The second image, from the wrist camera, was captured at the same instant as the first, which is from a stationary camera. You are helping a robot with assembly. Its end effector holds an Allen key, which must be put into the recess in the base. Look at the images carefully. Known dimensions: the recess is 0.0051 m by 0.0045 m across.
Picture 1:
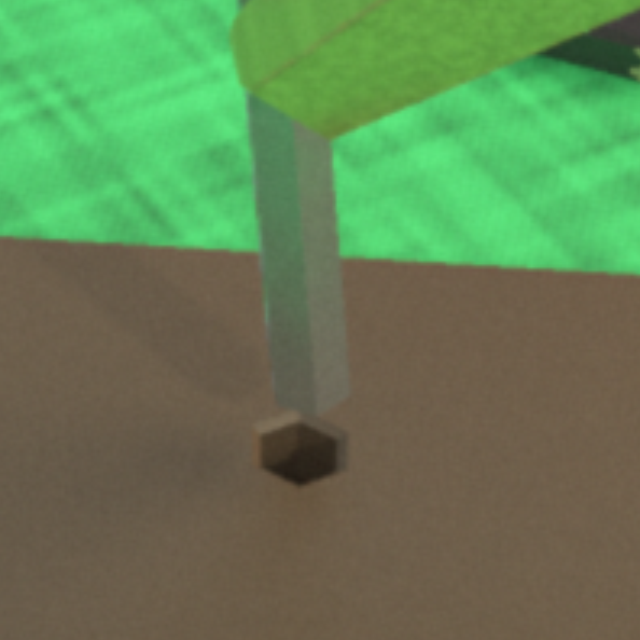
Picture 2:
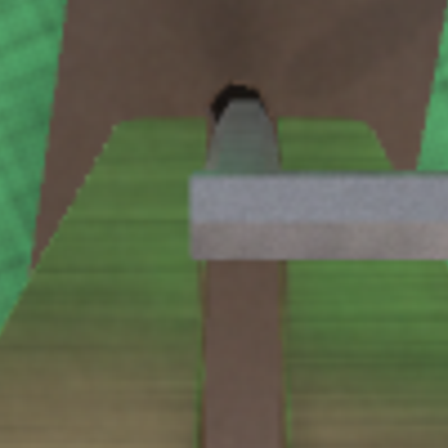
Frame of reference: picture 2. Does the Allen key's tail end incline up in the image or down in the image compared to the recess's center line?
Up

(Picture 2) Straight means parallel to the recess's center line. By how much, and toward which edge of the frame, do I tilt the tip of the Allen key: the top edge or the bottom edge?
7° toward the top edge

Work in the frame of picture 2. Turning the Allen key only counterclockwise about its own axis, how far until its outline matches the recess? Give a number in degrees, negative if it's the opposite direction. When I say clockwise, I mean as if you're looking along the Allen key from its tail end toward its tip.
-9

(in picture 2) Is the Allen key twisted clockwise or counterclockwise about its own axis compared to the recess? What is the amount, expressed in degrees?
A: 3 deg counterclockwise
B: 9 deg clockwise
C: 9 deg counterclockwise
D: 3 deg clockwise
C

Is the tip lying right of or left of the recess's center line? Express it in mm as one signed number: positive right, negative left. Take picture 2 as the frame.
0.5

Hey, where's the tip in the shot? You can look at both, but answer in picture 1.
(310, 388)

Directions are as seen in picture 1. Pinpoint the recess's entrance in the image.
(299, 447)

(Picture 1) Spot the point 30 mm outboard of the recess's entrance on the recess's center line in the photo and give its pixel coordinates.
(336, 37)

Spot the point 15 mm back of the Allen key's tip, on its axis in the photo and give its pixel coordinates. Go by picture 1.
(294, 192)

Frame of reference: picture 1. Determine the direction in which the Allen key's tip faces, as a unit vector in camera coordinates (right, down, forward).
[0.10, 0.81, 0.57]

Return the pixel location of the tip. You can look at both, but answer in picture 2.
(244, 126)

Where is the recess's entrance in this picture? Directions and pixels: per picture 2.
(238, 111)

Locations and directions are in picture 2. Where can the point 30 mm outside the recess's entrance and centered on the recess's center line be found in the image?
(237, 196)

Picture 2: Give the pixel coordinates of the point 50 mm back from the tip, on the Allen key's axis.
(241, 198)

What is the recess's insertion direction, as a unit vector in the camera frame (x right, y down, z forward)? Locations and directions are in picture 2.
[0.00, -0.21, 0.98]

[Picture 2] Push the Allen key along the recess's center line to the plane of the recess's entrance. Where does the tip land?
(244, 116)

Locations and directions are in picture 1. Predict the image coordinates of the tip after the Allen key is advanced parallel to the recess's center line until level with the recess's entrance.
(306, 440)
